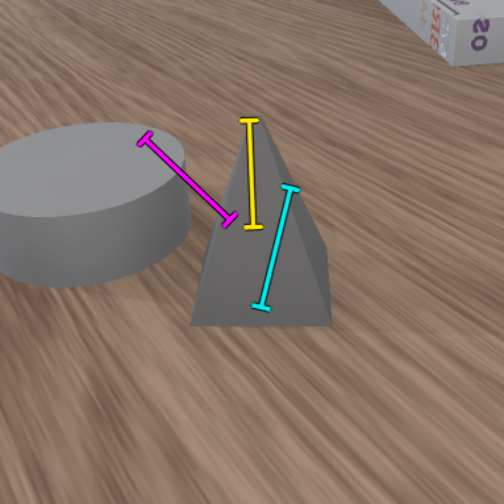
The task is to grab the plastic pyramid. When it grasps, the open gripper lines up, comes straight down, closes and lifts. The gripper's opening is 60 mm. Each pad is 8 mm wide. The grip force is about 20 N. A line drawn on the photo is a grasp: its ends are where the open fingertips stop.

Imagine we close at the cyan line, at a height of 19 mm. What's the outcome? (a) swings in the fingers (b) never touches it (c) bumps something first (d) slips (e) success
e
